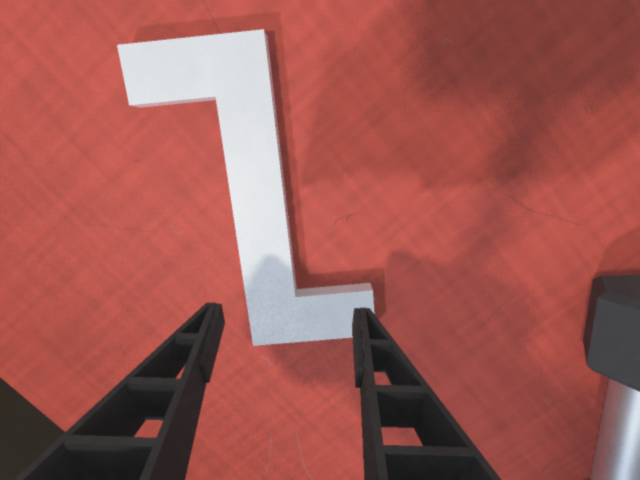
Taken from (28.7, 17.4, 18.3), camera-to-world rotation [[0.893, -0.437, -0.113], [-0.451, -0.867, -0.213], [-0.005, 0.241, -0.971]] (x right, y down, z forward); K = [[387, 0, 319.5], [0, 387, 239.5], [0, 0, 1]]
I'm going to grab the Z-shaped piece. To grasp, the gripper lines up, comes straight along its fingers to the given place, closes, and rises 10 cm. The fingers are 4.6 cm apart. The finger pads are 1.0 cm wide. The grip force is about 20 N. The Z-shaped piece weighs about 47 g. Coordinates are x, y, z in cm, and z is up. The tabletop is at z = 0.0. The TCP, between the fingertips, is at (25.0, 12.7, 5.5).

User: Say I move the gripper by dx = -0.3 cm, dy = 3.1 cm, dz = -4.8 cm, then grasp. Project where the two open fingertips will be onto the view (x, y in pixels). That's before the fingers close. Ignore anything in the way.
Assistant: (209, 217) and (309, 220)

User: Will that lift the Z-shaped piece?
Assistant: Yes.

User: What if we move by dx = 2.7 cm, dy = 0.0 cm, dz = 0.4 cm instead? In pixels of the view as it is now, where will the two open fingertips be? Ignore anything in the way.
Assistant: (290, 283) and (426, 287)

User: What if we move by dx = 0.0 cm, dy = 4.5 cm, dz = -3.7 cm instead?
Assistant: (191, 187) and (299, 191)

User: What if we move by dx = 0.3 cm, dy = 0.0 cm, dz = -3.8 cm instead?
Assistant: (250, 274) and (352, 277)

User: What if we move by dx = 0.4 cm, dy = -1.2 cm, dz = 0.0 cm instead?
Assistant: (251, 335) and (378, 339)

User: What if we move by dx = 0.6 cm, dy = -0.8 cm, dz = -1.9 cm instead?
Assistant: (257, 303) and (370, 307)

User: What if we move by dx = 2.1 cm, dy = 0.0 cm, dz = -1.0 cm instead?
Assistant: (280, 278) and (402, 282)

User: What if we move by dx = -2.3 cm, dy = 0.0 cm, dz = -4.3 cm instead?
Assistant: (204, 294) and (301, 297)

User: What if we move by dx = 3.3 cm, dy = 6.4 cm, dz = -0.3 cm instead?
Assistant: (215, 98) and (359, 103)
